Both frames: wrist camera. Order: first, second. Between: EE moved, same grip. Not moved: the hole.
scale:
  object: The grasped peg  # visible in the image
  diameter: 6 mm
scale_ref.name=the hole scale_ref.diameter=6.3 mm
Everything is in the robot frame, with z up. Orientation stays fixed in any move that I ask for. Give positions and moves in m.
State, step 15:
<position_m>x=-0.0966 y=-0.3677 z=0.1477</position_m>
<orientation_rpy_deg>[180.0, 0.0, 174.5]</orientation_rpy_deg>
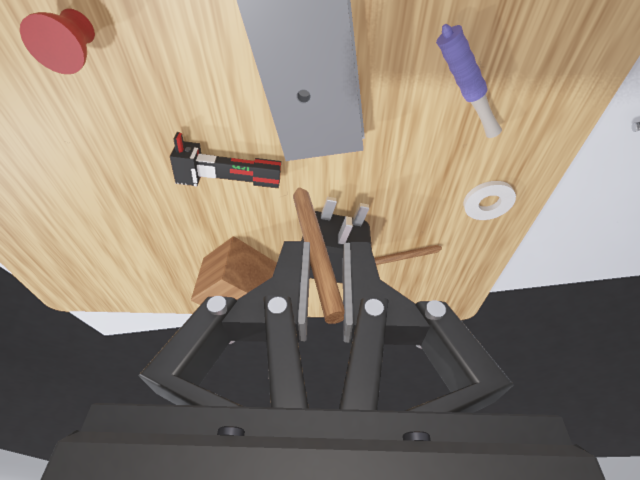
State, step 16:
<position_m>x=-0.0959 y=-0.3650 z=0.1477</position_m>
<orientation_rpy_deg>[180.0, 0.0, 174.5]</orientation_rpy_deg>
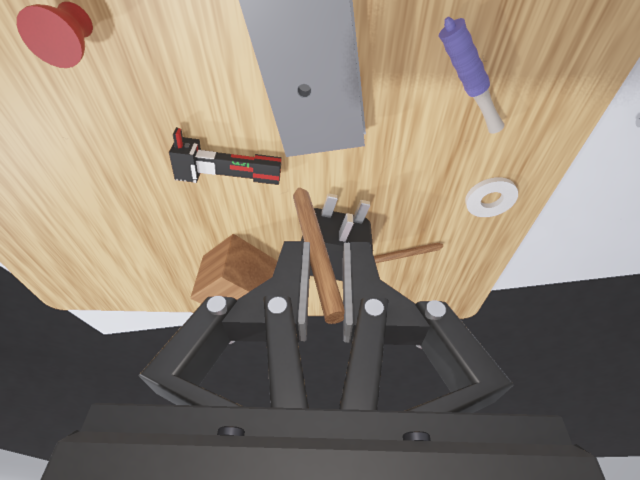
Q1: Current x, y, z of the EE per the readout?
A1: x=-0.0959 y=-0.3650 z=0.1477
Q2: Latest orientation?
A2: [180.0, 0.0, 174.5]
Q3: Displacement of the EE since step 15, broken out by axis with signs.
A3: x=0.0007 y=0.0027 z=0.0000
